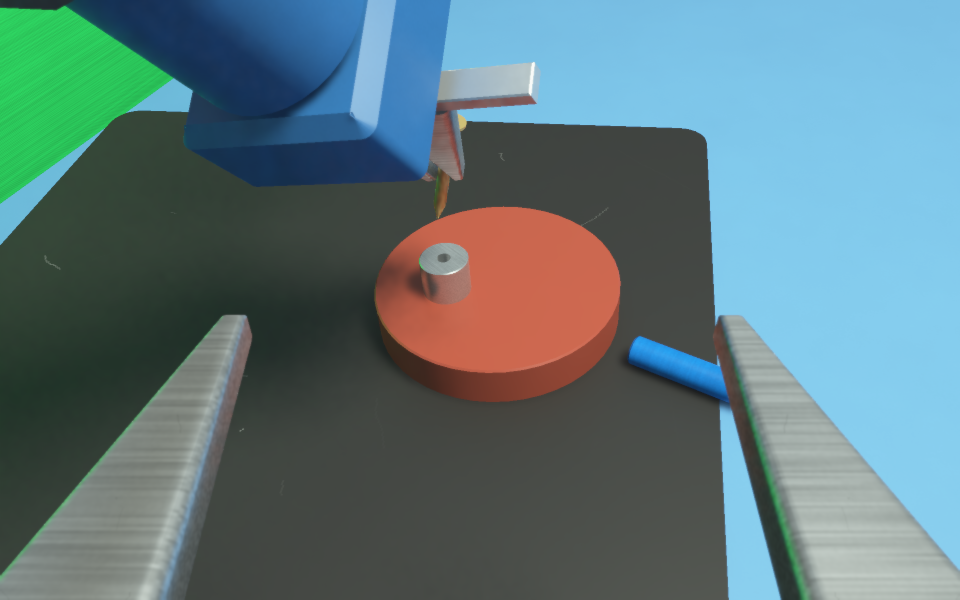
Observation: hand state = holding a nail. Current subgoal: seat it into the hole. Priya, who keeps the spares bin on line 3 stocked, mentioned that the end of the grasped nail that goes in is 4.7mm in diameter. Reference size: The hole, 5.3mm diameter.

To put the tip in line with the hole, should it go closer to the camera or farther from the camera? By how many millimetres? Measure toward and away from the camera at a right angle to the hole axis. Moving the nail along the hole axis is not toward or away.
Closer, 0.6 mm
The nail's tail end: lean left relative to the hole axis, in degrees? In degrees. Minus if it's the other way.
-12
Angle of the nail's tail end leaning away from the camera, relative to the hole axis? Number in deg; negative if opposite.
-4
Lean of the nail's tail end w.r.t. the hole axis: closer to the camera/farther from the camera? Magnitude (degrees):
Closer, 4°
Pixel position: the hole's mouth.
(443, 257)
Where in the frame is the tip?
(437, 218)
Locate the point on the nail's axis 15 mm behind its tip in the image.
(442, 186)
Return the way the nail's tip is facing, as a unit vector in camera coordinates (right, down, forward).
[-0.15, 0.69, 0.71]
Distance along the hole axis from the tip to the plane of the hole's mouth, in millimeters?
19.0 mm
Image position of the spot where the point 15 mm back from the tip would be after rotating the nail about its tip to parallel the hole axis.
(433, 184)
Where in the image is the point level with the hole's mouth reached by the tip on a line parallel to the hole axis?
(442, 257)
